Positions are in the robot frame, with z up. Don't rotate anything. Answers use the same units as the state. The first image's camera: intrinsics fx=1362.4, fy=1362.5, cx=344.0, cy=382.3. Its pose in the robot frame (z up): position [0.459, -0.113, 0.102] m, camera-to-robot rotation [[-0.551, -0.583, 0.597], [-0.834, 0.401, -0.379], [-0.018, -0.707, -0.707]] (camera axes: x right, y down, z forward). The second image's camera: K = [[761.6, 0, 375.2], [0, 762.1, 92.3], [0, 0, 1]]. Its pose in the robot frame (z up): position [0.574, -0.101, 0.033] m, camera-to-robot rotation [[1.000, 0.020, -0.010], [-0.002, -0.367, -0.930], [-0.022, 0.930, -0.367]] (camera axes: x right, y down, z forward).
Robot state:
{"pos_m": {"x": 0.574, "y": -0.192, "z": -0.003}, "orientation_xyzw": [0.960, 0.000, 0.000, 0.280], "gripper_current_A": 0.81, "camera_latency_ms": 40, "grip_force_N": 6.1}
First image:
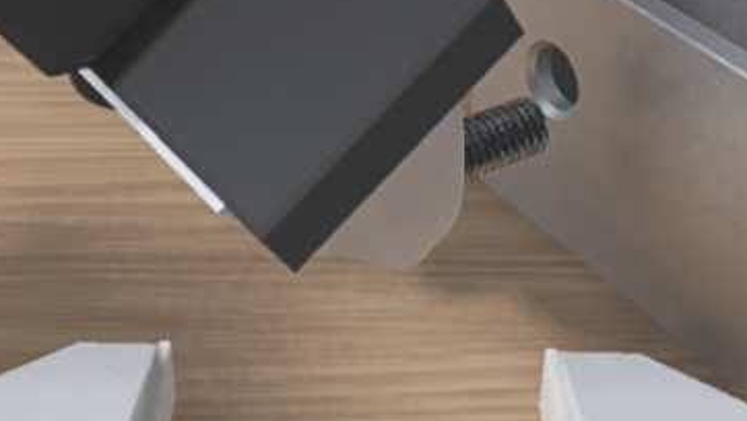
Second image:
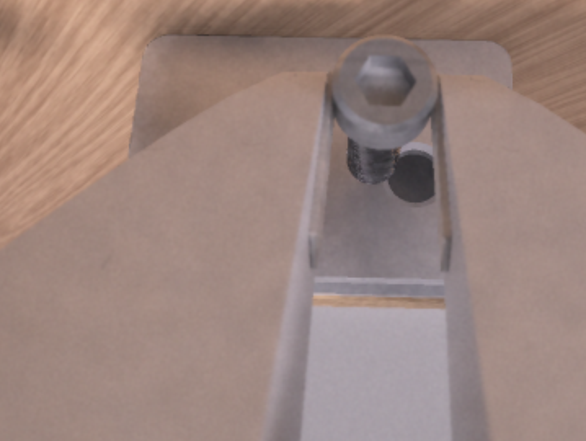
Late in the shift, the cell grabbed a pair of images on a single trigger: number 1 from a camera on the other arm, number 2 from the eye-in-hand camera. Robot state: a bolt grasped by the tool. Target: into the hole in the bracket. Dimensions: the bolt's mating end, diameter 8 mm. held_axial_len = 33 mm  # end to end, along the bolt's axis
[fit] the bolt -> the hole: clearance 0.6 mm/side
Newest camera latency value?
40 ms

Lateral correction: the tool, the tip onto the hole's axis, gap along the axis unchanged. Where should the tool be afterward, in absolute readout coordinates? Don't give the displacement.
{"x": 0.581, "y": -0.192, "z": -0.004}
